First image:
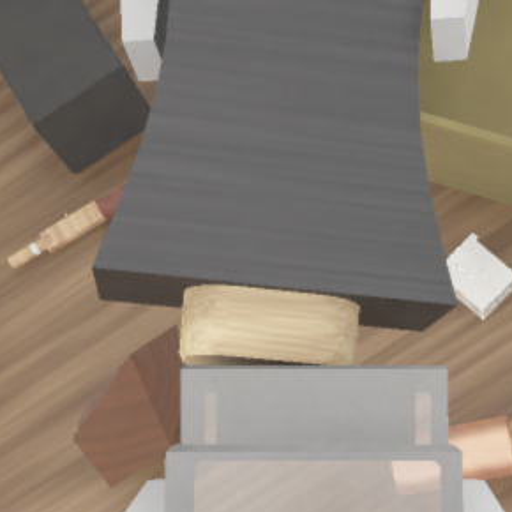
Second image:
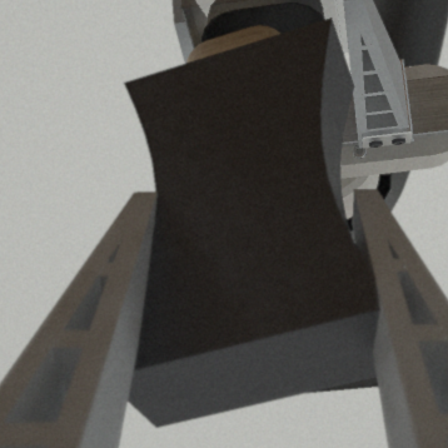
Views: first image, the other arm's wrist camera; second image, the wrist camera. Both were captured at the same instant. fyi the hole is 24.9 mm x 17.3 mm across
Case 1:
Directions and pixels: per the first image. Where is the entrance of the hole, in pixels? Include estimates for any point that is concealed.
(316, 380)
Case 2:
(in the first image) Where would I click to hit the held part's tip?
(266, 367)
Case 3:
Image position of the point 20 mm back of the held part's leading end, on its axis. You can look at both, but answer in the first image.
(278, 211)
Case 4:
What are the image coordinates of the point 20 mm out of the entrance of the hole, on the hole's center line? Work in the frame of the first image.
(316, 225)
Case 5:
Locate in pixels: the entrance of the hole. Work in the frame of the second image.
(266, 44)
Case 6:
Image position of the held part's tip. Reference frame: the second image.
(239, 58)
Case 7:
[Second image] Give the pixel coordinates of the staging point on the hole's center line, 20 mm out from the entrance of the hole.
(267, 109)
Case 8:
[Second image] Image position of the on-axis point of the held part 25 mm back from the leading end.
(246, 142)
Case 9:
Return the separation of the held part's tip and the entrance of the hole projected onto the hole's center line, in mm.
1
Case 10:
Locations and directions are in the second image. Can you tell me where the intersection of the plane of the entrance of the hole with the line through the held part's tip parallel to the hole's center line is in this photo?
(239, 54)
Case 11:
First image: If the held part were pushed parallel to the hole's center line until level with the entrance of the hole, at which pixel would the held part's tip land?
(266, 378)
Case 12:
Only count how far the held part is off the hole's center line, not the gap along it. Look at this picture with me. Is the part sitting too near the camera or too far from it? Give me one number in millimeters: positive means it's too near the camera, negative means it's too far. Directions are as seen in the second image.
-3 mm
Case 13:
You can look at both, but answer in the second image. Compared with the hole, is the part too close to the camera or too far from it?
Too far
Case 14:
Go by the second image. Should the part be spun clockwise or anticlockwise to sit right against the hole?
clockwise
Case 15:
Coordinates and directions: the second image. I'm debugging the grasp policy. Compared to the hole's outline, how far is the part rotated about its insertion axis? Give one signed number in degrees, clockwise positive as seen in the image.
-9.1°
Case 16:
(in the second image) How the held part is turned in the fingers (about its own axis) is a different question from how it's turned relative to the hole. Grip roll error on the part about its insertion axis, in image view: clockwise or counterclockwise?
counterclockwise
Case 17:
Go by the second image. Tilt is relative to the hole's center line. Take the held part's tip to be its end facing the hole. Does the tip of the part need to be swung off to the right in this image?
Yes.
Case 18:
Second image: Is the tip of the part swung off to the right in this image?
No.
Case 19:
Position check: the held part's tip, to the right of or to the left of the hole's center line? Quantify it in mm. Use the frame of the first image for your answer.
6 mm left
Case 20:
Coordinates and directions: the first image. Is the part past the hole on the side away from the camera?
No
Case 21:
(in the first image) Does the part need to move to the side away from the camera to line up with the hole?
Yes
